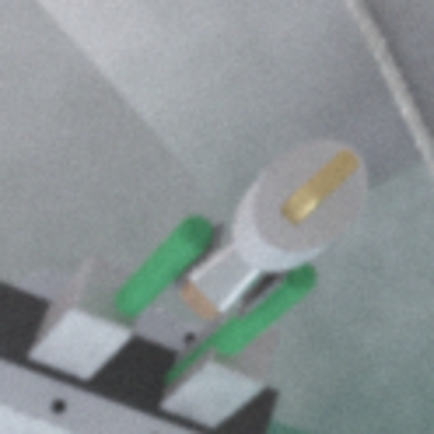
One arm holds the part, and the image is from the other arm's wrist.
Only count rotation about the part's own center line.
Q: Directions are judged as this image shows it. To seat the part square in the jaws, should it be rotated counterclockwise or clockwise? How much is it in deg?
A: 25° counterclockwise
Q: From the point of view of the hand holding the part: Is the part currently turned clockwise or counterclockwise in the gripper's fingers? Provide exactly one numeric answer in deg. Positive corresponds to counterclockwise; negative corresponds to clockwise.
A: +25
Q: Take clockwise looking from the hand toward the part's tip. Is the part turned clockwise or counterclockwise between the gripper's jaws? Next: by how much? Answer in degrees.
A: 25° counterclockwise
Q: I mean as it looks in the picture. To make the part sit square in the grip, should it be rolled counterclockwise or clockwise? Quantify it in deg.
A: 25° counterclockwise
